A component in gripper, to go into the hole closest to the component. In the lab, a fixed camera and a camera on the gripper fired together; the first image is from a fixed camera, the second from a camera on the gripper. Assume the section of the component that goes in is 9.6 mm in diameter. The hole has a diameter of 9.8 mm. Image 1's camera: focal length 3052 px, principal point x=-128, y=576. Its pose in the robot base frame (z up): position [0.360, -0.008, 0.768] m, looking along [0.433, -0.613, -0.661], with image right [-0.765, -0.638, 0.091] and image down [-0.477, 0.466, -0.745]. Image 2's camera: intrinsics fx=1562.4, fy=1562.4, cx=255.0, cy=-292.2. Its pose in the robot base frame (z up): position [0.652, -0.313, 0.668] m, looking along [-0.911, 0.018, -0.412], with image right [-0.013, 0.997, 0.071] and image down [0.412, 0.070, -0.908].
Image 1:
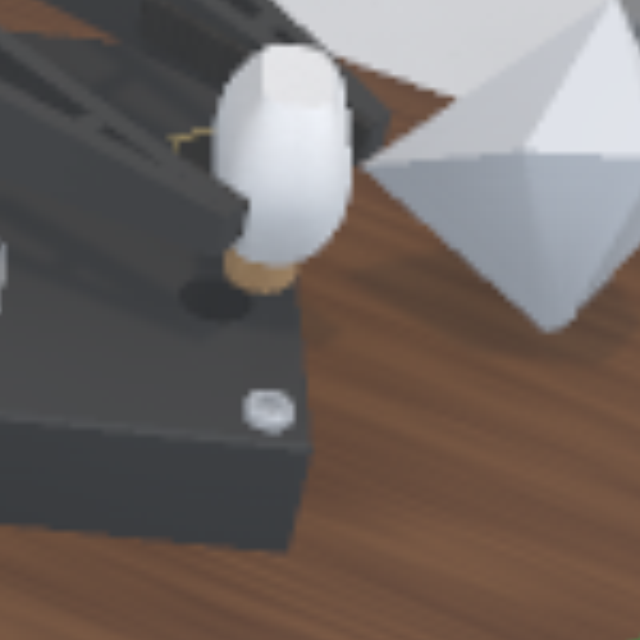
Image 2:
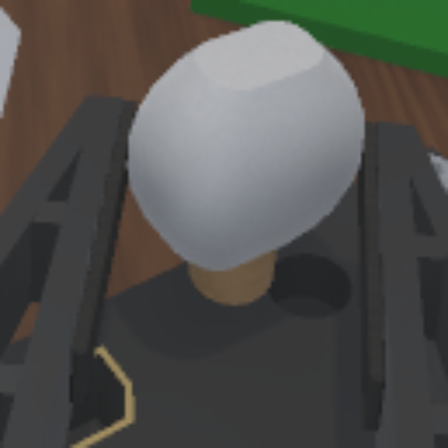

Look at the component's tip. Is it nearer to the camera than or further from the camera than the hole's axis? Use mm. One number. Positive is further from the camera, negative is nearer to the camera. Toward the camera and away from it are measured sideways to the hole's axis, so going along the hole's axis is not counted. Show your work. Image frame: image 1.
Image 1: bottom at x=259, y=271, hole at x=216, y=299
Image 2: bottom at x=230, y=274, hole at x=309, y=285
Let g be the gap along the axis, d the offset away from image 1's camera, and s the offset to the right in image 1
s ≈ 4.8 mm
In image 1 it looks 4.7 mm out along the axis: 0.82 g + 0.58 d = 4.7
In image 2 it looks 0.0 mm out along the axis: 0.72 g - 0.39 d + 0.58 s = 0.0
Solving: g = 0.3 mm, d = 7.7 mm
Answer: 7.7
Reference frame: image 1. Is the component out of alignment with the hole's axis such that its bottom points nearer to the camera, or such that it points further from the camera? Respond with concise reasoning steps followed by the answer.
Bottom at x=259, y=271
30 mm back along its center line: x=296, y=81
If it were straight, that would be at x=300, y=78
The difference has a component of 3.7 px nearer to the camera
At about 4.16 px/mm, that's 3.7 / 4.16 = 0.9 mm
Its back end leans asin(0.9 / 30) = 2° that way, so its bottom points further from the camera
Answer: further
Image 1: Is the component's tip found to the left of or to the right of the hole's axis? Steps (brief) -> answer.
Bottom at x=259, y=271, hole at x=216, y=299
Gap along the axis ≈ 0.3 mm
Pushed straight in, it lands at x=258, y=273
Its miss has a component of 36.3 px to the right
Scale that way ≈ 7.62 px/mm
Offset = 36.3 / 7.62 = 4.8 mm
Answer: right
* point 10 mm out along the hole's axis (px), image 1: x=228, y=236
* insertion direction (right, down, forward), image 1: [-0.09, 0.75, 0.66]
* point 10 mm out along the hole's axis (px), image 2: x=316, y=217
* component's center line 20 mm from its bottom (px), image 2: x=248, y=135
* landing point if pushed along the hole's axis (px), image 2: x=230, y=276
